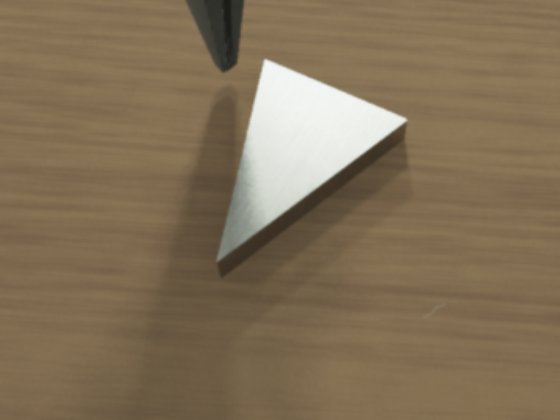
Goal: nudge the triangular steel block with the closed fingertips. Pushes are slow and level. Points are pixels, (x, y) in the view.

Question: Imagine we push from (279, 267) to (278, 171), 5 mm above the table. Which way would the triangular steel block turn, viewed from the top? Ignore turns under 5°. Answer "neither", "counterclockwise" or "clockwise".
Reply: clockwise
